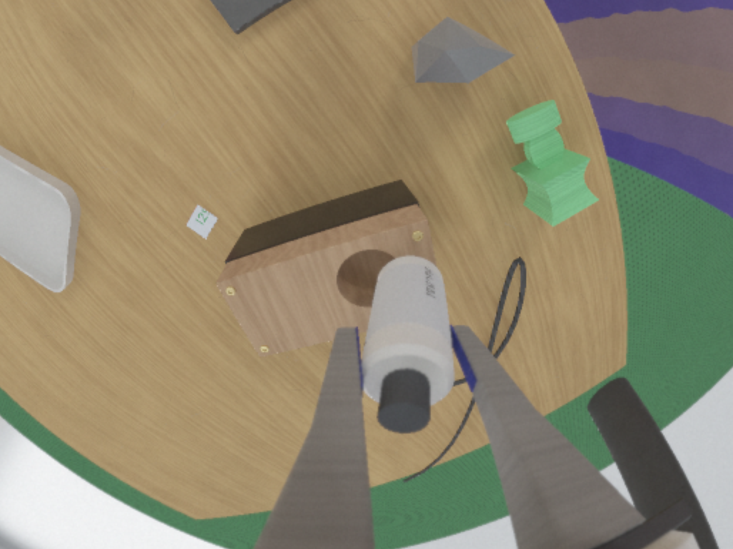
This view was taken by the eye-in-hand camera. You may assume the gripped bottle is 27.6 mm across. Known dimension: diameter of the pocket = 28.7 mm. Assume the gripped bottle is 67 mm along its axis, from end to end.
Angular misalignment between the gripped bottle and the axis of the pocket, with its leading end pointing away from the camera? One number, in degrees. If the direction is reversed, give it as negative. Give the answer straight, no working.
4
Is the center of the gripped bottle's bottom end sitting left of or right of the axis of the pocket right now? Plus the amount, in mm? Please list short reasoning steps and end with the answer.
Leading end at x=410, y=283, pocket at x=370, y=279
Gap along the axis ≈ 5.9 mm
Pushed straight in, it lands at x=407, y=276
Its miss has a component of 37.1 px right
Scale that way ≈ 2.34 px/mm
Offset = 37.1 / 2.34 = 15.9 mm
So: right, 15.9 mm
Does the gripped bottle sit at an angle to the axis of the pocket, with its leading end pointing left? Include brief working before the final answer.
Leading end at x=410, y=283
50 mm back along its center line: x=406, y=371
If it were straight, that would be at x=440, y=372
The difference has a component of 32.4 px left
At about 3.38 px/mm, that's 32.4 / 3.38 = 9.6 mm
Its rear end leans asin(9.6 / 50) = 11° that way, so its leading end points right
So: no
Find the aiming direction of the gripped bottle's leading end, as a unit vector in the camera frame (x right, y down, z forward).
[0.20, -0.52, 0.83]
